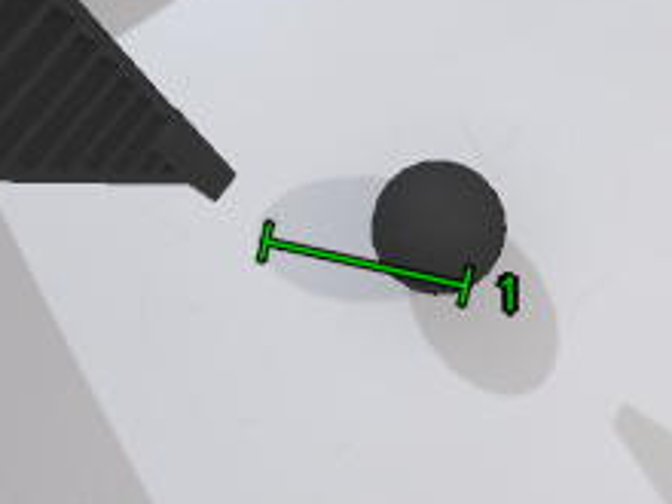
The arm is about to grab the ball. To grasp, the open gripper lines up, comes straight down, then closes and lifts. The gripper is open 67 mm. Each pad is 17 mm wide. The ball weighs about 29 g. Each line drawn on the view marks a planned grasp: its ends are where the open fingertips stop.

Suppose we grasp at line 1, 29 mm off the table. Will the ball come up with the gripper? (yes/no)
no
